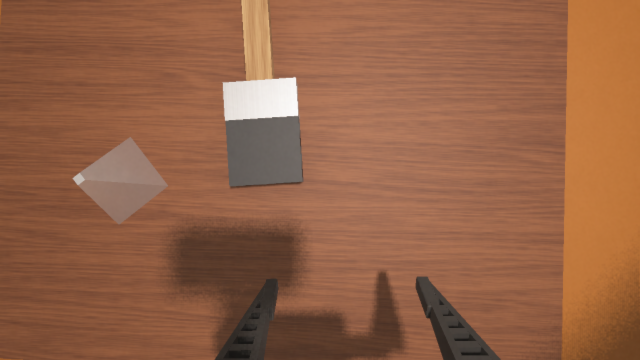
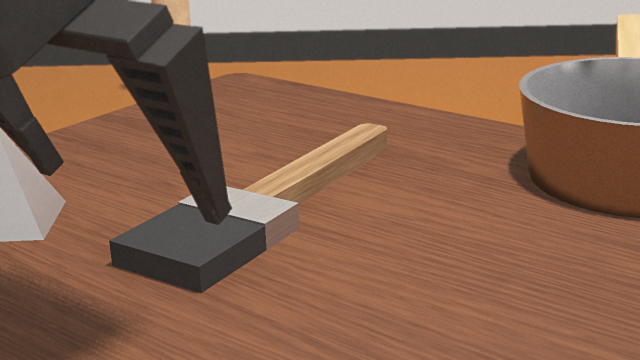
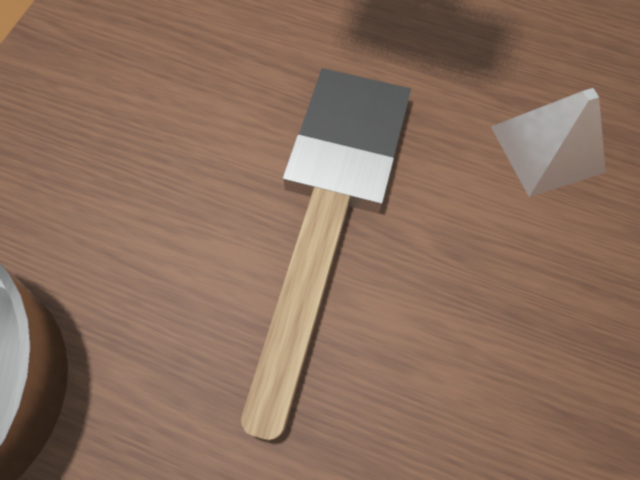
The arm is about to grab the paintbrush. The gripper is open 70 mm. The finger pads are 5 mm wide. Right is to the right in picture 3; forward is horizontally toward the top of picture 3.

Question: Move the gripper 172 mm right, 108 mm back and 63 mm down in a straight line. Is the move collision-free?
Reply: No
